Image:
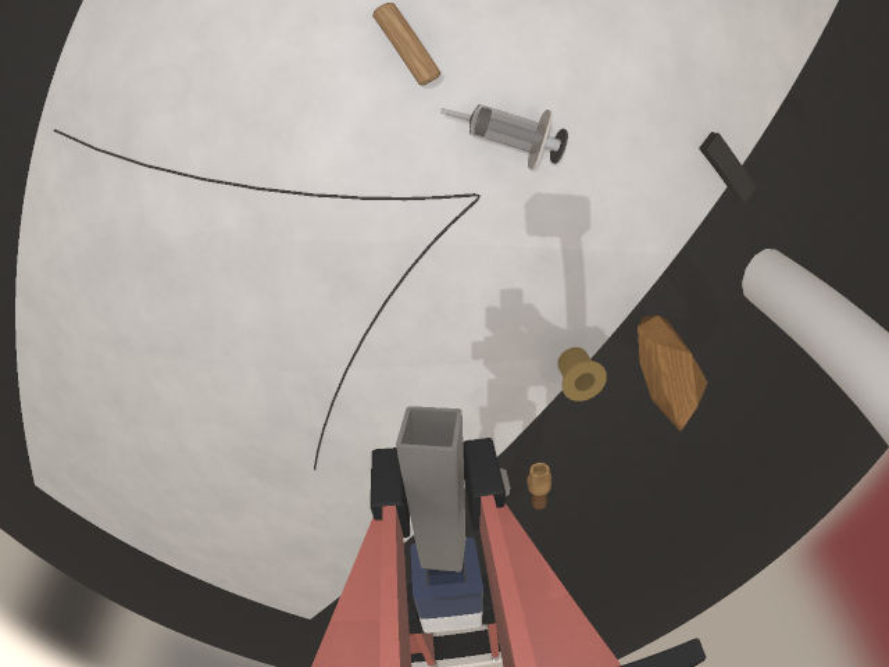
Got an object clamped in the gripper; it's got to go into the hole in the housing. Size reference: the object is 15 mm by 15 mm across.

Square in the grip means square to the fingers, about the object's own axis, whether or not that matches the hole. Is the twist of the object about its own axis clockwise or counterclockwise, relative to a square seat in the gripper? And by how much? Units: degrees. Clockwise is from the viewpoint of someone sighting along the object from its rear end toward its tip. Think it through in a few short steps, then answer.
Across its tip, its midline runs from [423, 550] to [463, 554]
Square in the fingers, that would run from [423, 554] to [463, 550]
So it's rolled about 13° clockwise
Final answer: Clockwise, 13 degrees

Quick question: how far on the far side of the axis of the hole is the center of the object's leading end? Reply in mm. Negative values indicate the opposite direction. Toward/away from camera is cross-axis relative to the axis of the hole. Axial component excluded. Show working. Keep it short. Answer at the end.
Tip at [443, 552], hole at [445, 567]
Gap along the axis ≈ 11.7 mm
Pushed straight in, it lands at [445, 567]
Its miss has a component of 0.1 px away from the camera
Scale that way ≈ 2.13 px/mm
Offset = 0.1 / 2.13 = 0.0 mm
Final answer: 0.0

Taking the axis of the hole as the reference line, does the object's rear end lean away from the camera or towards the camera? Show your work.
If it were straight, the object would be seen about 31° from end-on
It's seen about 28° from end-on
Its rear end leans 31 - 28 = 3° towards the camera, so its tip points away from the camera
Final answer: Towards

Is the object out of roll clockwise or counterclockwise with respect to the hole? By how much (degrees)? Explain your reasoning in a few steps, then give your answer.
Across its tip, its midline runs from [423, 550] to [463, 554]
Matched to the hole, that would run from [423, 554] to [463, 550]
So it's rolled about 13° clockwise
Final answer: Clockwise, 13 degrees

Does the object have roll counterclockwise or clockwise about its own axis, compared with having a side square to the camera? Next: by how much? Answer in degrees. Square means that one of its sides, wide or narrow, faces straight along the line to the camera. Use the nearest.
Clockwise, 13 degrees

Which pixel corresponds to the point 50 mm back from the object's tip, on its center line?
[434, 470]

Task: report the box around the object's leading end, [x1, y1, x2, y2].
[420, 534, 466, 571]

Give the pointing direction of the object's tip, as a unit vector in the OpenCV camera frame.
[0.06, 0.85, 0.53]

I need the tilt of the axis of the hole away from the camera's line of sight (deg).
29 degrees

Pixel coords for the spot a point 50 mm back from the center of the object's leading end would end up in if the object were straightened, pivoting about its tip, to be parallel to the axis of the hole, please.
[433, 463]
